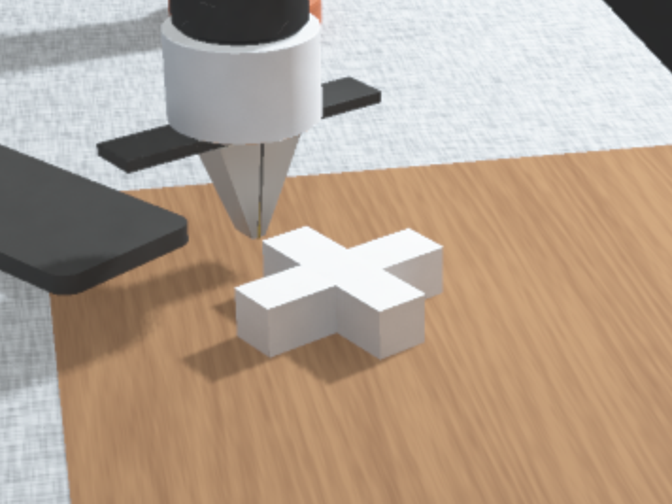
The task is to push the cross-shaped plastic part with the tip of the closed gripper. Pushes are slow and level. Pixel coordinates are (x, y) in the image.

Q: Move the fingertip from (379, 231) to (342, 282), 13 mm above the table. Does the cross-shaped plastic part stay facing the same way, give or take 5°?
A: Yes
